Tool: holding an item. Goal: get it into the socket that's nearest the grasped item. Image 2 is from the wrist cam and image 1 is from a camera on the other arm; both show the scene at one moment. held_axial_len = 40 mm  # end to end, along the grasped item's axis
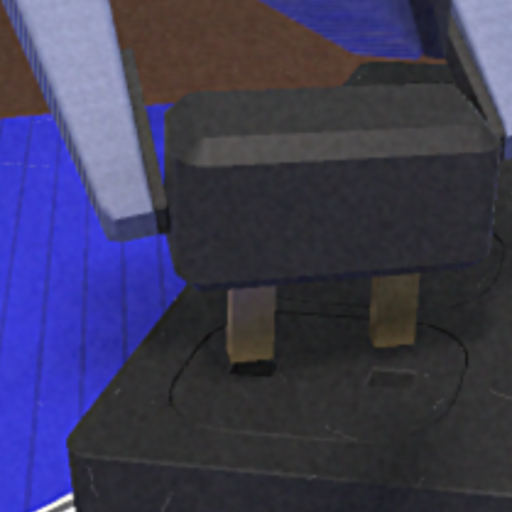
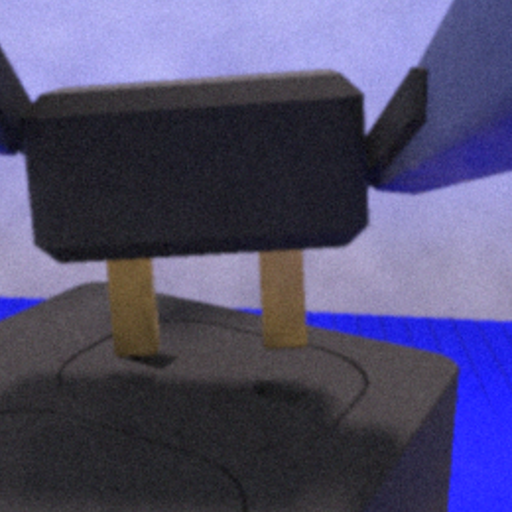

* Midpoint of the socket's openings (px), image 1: (322, 372)
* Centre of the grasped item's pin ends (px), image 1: (321, 348)
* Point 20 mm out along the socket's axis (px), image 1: (316, 255)
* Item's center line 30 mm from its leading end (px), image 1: (331, 170)
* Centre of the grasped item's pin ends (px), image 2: (211, 349)
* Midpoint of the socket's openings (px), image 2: (211, 373)
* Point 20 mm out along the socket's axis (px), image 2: (213, 245)
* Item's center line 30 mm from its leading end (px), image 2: (196, 149)
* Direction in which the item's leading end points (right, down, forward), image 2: [0.07, 0.98, 0.16]
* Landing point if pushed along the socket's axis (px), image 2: (210, 374)
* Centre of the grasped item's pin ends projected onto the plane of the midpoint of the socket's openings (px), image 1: (322, 371)
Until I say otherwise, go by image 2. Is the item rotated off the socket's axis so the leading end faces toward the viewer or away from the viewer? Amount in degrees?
Toward, 3°
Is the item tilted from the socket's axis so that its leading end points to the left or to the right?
Right
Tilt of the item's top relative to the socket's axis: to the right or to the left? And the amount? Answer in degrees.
Left, 5°
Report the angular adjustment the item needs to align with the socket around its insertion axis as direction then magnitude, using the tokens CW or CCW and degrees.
CW 28
